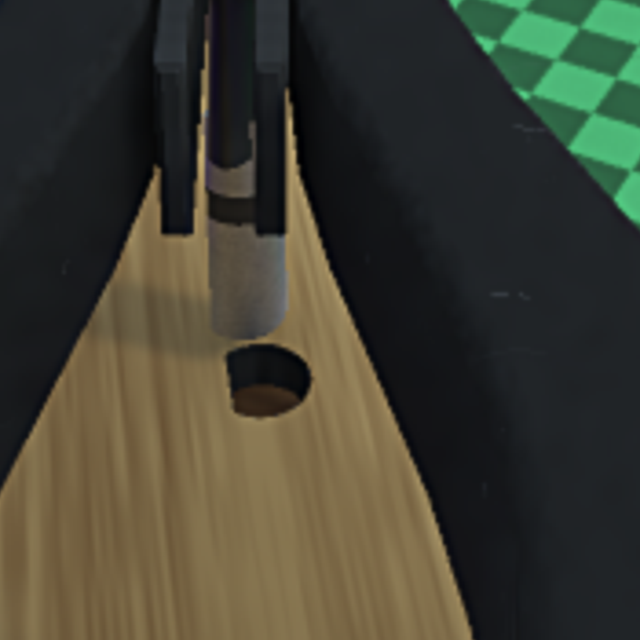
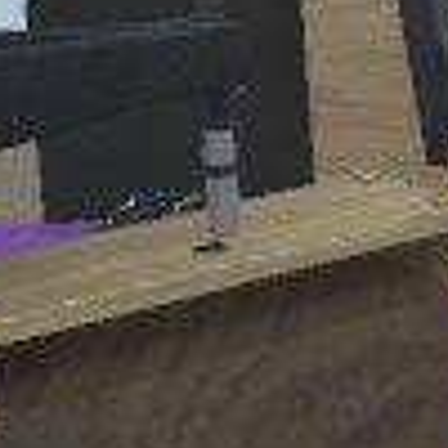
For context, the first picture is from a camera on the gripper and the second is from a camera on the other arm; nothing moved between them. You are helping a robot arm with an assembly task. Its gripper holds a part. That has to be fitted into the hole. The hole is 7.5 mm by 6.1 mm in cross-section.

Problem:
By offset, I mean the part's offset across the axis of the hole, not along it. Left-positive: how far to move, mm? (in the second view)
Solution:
3.7 mm

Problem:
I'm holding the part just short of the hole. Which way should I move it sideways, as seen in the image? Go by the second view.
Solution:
Left.

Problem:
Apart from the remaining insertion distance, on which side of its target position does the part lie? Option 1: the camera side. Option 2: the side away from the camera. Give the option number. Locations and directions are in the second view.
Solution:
2
